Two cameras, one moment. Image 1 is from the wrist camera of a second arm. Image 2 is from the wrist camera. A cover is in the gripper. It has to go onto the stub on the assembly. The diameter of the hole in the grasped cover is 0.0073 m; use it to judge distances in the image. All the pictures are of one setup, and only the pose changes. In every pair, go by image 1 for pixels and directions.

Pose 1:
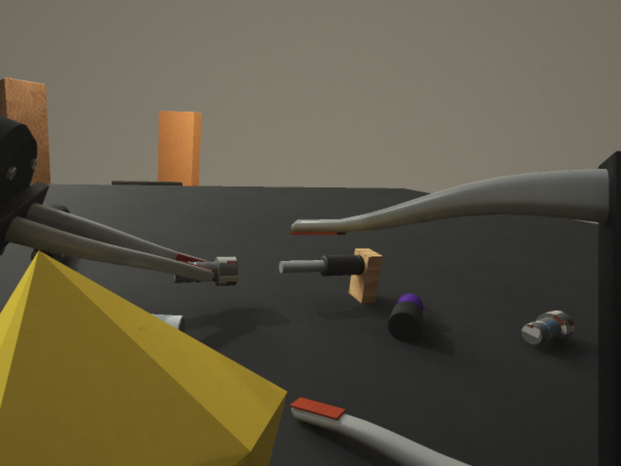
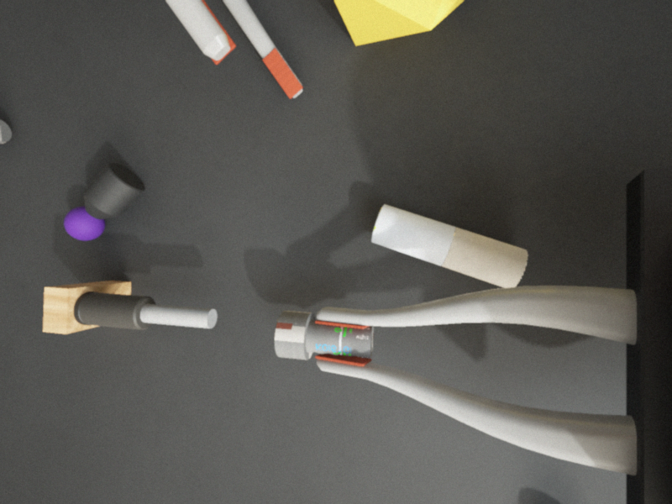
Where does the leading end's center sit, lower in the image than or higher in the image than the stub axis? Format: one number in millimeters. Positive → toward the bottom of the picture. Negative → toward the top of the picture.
1.3
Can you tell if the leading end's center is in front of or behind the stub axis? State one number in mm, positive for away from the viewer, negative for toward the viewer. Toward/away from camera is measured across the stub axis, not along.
4.4
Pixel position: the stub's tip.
[281, 267]
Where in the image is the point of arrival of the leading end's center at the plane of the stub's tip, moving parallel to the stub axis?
[278, 269]
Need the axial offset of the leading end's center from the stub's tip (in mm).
24.9 mm

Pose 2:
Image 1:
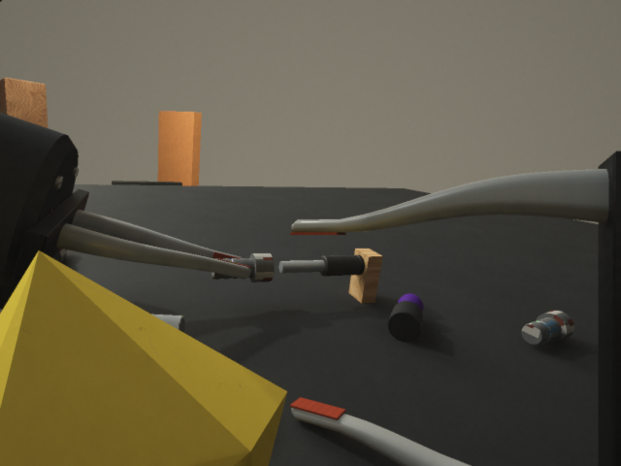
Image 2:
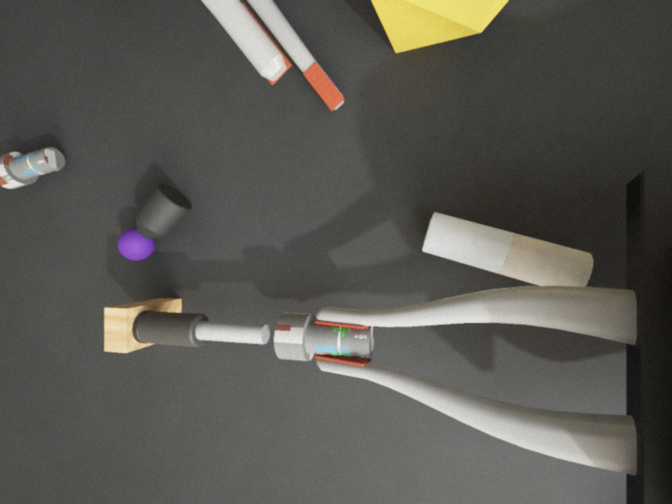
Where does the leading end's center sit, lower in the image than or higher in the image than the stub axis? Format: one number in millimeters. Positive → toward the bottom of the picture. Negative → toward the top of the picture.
0.0
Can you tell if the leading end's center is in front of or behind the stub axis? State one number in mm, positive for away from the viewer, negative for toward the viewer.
0.0
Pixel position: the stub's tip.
[281, 267]
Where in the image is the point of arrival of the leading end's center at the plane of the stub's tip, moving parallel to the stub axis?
[281, 267]
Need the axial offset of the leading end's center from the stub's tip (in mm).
6.5 mm

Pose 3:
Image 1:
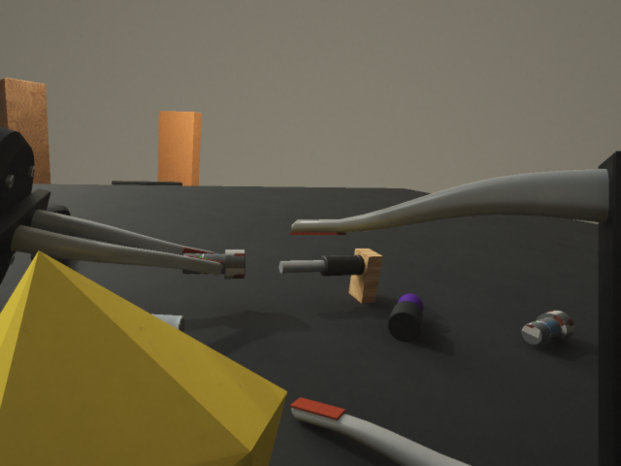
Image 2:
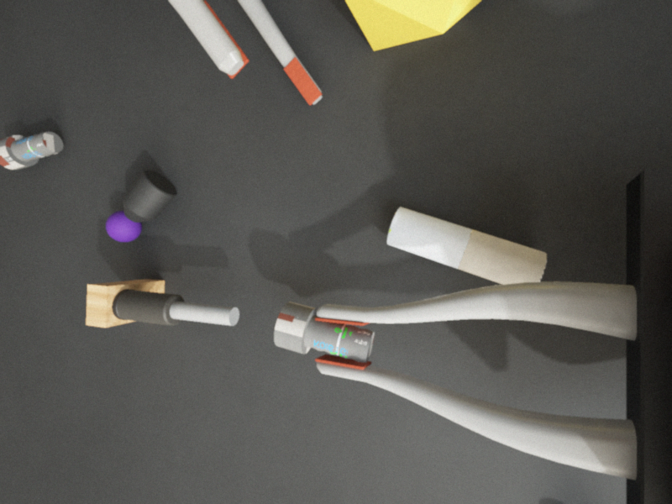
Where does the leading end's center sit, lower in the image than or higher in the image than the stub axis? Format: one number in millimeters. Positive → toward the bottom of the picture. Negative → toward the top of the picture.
-2.2
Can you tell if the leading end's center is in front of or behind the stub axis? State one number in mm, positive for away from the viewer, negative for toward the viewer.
-0.8
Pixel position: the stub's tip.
[281, 267]
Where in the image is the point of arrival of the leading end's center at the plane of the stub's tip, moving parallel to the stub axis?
[281, 263]
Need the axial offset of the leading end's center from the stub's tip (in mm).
21.1 mm
